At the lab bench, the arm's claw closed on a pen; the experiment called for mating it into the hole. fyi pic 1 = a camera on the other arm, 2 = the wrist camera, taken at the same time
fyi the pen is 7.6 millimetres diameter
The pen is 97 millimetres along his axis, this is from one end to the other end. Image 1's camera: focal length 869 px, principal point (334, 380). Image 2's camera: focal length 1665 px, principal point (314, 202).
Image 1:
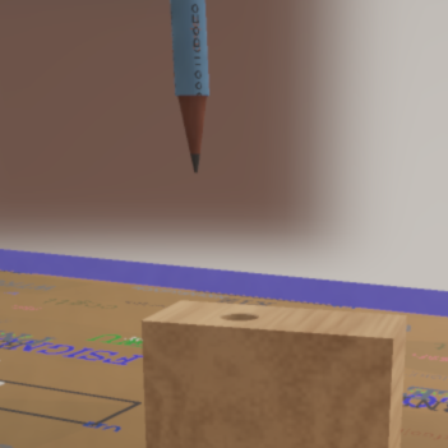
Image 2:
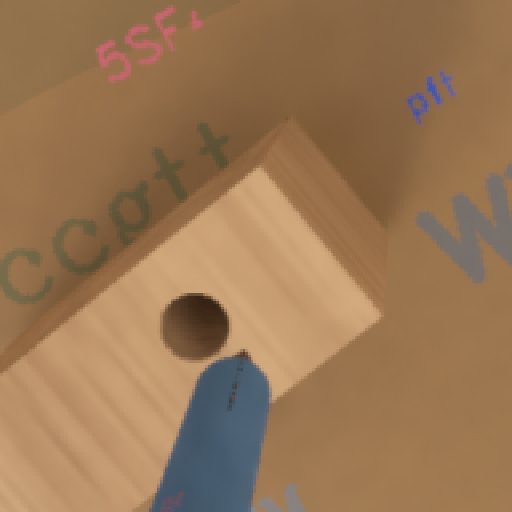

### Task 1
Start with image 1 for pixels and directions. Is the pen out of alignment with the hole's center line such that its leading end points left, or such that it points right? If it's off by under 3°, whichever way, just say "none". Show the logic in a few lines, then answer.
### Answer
Leading end at (196, 172)
30 mm back along its center line: (189, 33)
If it were straight, that would be at (193, 33)
The difference has a component of 4.4 px left
At about 4.58 px/mm, that's 4.4 / 4.58 = 1.0 mm
Its back end leans asin(1.0 / 30) = 2° that way, so its leading end points right
So: none
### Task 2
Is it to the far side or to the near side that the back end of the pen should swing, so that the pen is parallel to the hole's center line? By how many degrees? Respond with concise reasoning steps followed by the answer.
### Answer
If it were straight, the pen would be seen about 87° from end-on
It's seen about 88° from end-on
Its back end leans 88 - 87 = 1° to the far side, so its leading end points to the near side
So: 1° to the near side
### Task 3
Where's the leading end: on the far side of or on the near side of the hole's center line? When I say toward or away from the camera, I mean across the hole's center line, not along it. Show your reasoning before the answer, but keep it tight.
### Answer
Image 1: leading end at (196, 172), hole at (239, 316)
Image 2: leading end at (244, 353), hole at (195, 326)
Let g be the gap along the axis, d the offset away from image 1's camera, and s the offset to the right in image 1
s ≈ -9.6 mm
In image 1 it looks 33.1 mm out along the axis: 0.98 g + 0.21 d + 0.01 s = 33.1
In image 2 it looks 6.1 mm across the axis (right is positive): 1.0 d - 0.08 s = 6.1
Solving: g = 32.7 mm, d = 5.3 mm
So: far side
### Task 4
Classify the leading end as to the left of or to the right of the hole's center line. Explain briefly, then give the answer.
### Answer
Leading end at (196, 172), hole at (239, 316)
Gap along the axis ≈ 32.7 mm
Pushed straight in, it lands at (198, 311)
Its miss has a component of 40.5 px left
Scale that way ≈ 4.22 px/mm
Offset = 40.5 / 4.22 = 9.6 mm
So: left
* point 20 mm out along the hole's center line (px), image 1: (238, 231)
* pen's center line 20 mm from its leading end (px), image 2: (230, 402)
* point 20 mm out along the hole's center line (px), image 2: (173, 367)
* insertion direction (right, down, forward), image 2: [0.06, -0.17, 0.98]
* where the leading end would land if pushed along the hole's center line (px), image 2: (269, 288)
